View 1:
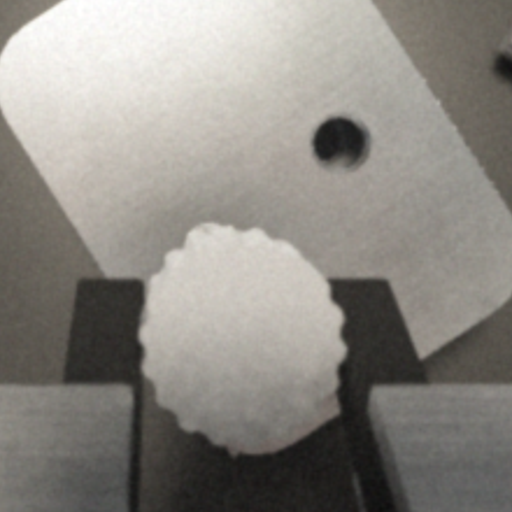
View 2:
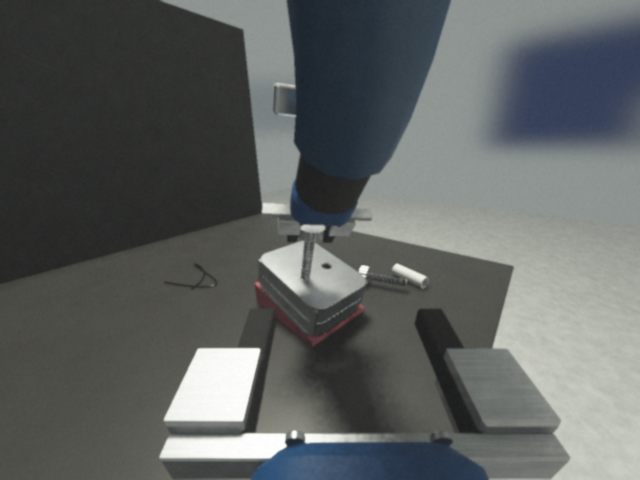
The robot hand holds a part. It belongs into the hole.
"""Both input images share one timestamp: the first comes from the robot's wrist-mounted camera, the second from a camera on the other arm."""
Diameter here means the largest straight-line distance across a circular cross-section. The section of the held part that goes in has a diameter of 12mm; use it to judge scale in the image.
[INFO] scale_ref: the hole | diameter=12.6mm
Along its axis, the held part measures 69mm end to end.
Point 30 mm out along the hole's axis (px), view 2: (330, 246)
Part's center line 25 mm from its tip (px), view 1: (217, 271)
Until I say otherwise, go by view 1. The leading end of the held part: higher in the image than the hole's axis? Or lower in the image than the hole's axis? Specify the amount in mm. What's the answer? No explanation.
24.7 mm lower
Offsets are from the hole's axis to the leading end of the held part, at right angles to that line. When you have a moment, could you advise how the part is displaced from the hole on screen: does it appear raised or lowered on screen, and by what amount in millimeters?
Lowered, 24.7 mm
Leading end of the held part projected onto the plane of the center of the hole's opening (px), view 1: (209, 246)
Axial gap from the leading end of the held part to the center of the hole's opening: 1.0 mm
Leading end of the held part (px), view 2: (304, 277)
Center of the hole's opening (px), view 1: (340, 143)
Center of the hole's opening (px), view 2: (326, 265)
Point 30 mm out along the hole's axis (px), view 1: (379, 149)
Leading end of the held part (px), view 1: (209, 247)
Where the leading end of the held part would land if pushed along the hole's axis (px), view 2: (304, 278)
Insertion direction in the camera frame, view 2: [-0.13, 0.86, 0.50]
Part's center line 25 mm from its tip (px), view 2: (307, 260)
